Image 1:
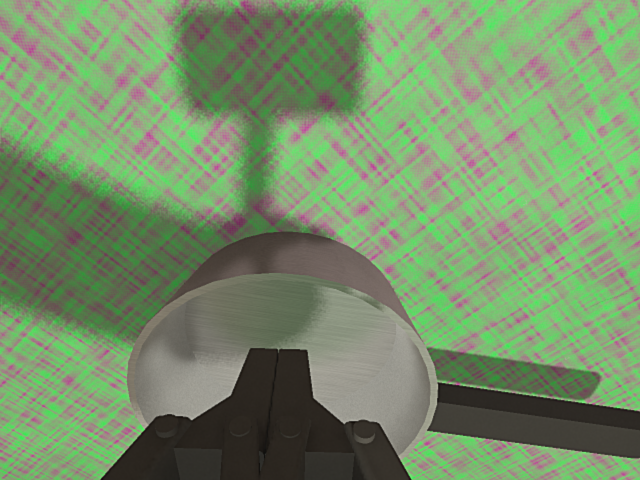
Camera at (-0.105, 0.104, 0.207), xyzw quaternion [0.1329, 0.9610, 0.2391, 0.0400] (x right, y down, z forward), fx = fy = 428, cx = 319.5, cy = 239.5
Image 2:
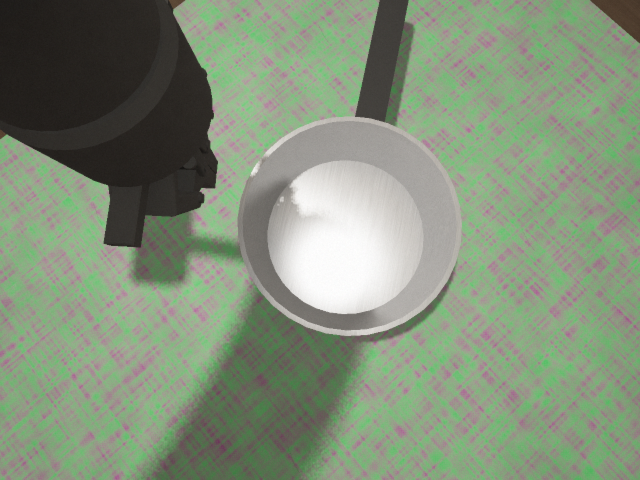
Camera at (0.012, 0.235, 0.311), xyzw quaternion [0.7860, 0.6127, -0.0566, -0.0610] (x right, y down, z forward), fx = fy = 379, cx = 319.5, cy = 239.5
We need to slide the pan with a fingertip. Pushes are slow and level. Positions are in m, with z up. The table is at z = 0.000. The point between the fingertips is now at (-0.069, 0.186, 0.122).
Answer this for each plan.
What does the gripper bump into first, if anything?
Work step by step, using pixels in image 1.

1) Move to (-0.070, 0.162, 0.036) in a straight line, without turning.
Path of the gripper's tip: (279, 378) to (283, 185)
Height above the table: 0.122 m to 0.036 m
Nothing is in the way.
Answer: Nothing
